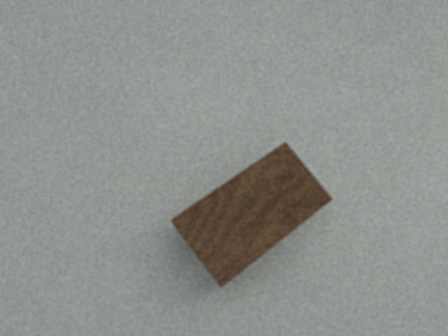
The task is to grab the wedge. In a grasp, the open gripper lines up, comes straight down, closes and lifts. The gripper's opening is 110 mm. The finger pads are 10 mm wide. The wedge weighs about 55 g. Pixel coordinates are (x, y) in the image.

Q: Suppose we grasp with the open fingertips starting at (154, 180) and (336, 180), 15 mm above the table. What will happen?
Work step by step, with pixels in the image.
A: Way in: clear.
The fingers overlap it by 11 mm from their tips.
They meet a corner or a slope.
That's too steep for friction to hold.
Answer: It slips out of the fingers as they lift.
